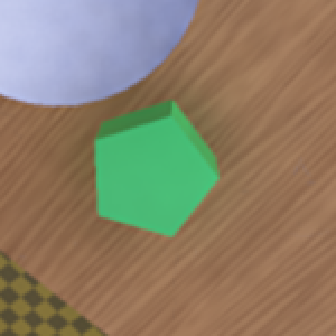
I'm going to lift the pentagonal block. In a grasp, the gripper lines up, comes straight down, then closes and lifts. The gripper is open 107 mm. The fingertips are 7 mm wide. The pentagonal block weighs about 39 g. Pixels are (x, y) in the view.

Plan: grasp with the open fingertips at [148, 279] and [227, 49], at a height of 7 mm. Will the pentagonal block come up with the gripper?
Yes
